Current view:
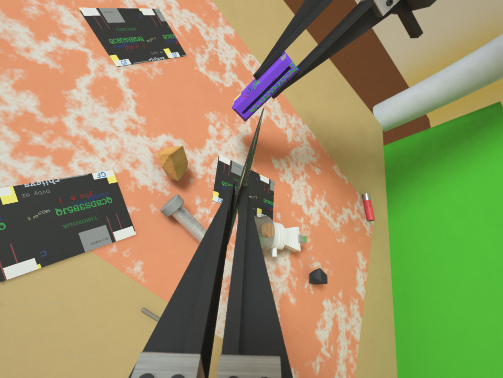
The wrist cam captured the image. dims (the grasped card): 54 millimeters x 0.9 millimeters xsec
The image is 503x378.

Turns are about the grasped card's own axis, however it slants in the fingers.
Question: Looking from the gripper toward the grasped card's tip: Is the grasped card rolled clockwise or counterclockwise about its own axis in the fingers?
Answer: Clockwise

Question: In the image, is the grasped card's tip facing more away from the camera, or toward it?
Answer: Away

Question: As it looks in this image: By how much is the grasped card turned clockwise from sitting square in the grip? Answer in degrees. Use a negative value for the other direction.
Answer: 8

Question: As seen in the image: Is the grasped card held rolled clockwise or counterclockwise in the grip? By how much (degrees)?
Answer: Clockwise, 8°

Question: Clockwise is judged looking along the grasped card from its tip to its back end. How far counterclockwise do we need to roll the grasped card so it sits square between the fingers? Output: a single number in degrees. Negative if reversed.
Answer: -8
